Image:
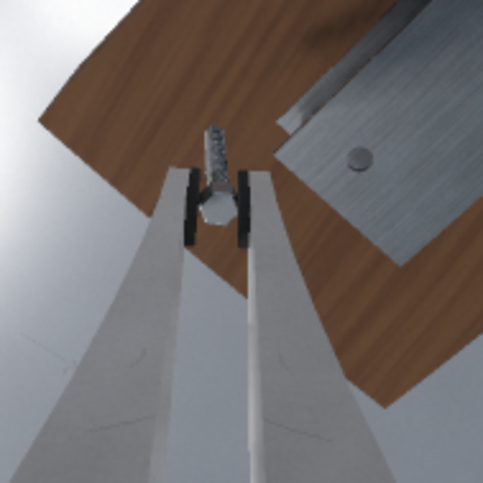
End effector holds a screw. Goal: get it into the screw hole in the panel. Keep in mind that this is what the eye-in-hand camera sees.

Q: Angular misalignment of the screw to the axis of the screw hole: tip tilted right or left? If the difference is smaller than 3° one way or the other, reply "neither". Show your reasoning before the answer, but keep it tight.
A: Tip at [214, 134]
20 mm back along its center line: [217, 182]
If it were straight, that would be at [203, 177]
The difference has a component of 14.5 px right
At about 5.67 px/mm, that's 14.5 / 5.67 = 2.6 mm
Its back end leans asin(2.6 / 20) = 7° that way, so its tip points left
Final answer: Left
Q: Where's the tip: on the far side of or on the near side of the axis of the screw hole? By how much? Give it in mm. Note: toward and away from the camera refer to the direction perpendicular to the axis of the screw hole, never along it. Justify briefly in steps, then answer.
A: Tip at [214, 134], screw hole at [359, 159]
Gap along the axis ≈ 3.0 mm
Pushed straight in, it lands at [215, 128]
Its miss has a component of 22.2 px to the near side
Scale that way ≈ 4.63 px/mm
Offset = 22.2 / 4.63 = 4.8 mm
Final answer: 4.8 mm to the near side
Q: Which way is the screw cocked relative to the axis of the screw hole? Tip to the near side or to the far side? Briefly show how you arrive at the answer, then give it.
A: If it were straight, the screw would be seen about 23° from end-on
It's seen about 25° from end-on
Its back end leans 25 - 23 = 2° to the far side, so its tip points to the near side
Final answer: Near side
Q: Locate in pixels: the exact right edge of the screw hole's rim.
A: [373, 160]
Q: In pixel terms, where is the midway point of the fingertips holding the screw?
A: [218, 178]
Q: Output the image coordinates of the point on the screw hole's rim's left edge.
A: [346, 158]
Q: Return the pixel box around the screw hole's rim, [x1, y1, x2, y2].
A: [346, 147, 373, 172]
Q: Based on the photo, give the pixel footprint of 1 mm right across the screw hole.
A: 5.0
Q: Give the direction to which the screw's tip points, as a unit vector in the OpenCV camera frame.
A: [-0.04, -0.34, 0.94]
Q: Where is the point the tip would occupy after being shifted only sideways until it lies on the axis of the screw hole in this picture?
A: [360, 165]
